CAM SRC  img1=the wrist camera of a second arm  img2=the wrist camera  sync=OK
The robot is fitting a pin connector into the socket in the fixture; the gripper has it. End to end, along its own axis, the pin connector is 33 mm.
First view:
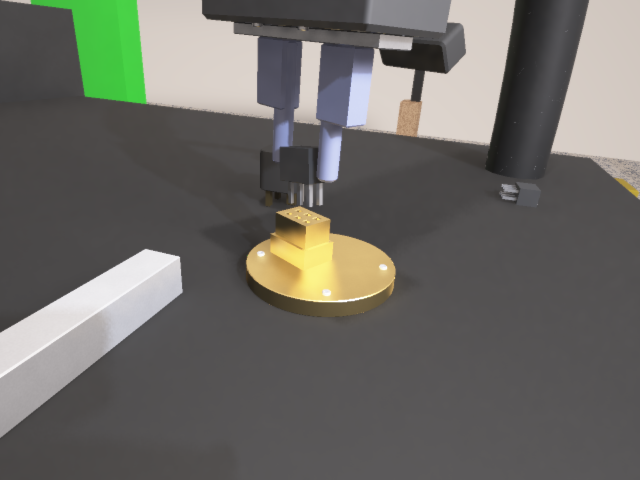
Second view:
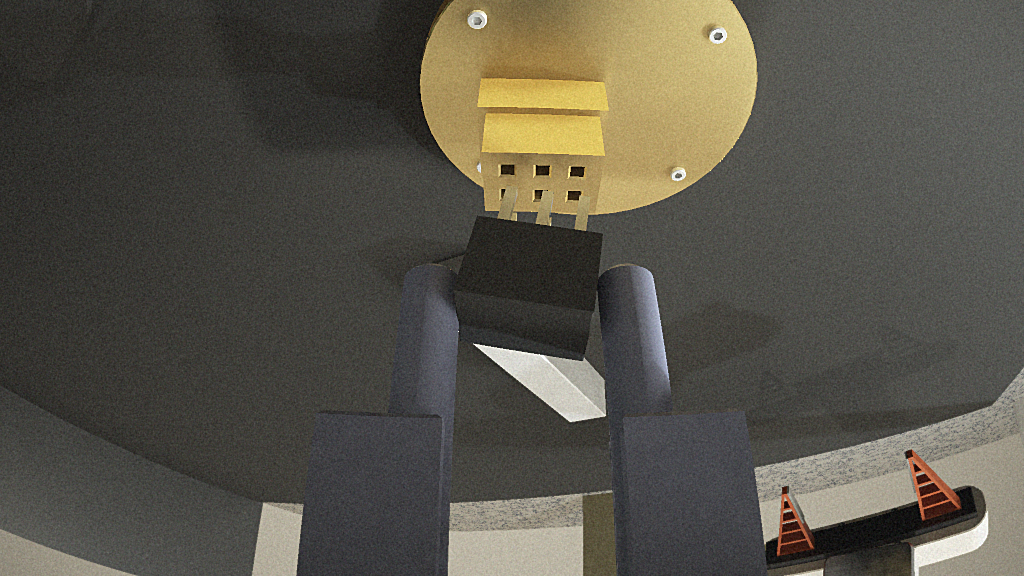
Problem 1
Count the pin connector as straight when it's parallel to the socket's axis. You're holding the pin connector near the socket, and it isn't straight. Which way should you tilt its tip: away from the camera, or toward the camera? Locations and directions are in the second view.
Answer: toward

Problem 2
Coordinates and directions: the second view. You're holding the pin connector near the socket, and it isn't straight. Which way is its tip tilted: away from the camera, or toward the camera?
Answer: away

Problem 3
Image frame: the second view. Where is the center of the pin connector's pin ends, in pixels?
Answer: (547,208)

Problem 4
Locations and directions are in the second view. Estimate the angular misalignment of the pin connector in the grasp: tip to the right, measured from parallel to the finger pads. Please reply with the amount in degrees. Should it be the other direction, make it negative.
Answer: 11

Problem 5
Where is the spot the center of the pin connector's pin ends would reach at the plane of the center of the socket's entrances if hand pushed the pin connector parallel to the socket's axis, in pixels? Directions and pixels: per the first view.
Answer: (304,216)

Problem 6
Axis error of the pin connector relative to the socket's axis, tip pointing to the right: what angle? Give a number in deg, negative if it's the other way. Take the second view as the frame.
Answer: 9

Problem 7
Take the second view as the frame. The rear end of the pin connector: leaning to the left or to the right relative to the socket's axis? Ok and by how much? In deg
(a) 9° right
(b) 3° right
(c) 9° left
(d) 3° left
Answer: c

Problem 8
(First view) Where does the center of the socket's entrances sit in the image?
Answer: (302,215)

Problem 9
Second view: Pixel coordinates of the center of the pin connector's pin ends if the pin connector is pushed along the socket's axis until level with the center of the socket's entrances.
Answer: (546,183)

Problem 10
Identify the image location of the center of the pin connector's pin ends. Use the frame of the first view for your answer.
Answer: (305,203)

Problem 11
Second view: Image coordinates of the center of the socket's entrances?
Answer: (541,184)

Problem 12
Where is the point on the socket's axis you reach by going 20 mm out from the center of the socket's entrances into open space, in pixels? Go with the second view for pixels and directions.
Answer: (542,251)

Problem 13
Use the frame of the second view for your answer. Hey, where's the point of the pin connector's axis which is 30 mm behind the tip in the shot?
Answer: (524,317)

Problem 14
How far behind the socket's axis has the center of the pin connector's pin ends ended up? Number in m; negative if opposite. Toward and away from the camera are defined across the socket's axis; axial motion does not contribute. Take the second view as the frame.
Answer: -0.0002

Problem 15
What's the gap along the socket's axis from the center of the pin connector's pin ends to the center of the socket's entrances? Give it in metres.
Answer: 0.0078 m

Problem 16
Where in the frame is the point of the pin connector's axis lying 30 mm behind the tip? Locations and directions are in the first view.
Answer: (304,151)

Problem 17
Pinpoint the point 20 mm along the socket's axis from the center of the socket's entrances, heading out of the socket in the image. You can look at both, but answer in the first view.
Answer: (304,183)
